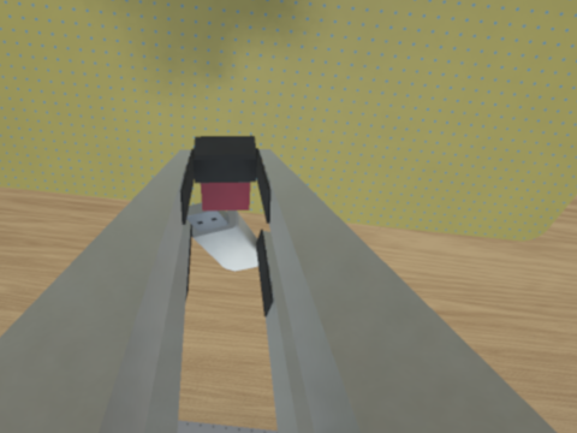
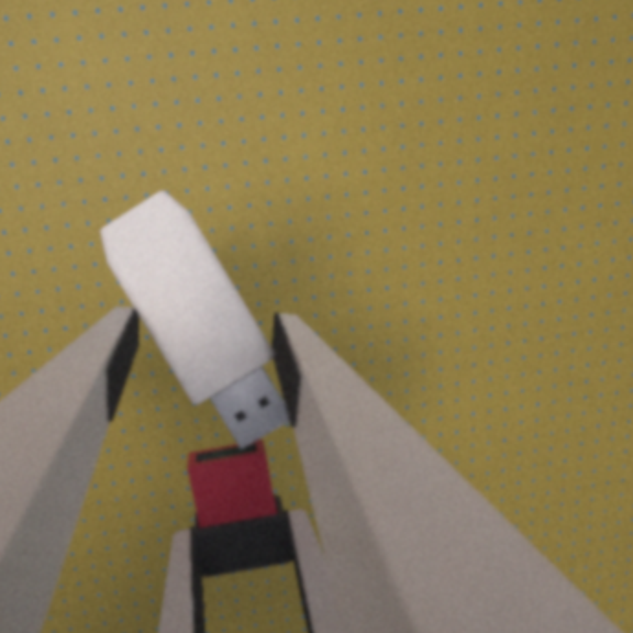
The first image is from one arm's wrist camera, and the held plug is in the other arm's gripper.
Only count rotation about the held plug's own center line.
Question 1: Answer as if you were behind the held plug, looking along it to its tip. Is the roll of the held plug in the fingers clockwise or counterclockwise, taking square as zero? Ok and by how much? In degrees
Clockwise, 7 degrees
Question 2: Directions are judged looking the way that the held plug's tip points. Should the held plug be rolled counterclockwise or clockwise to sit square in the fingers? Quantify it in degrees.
Counterclockwise, 7 degrees
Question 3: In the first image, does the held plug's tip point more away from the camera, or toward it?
Toward
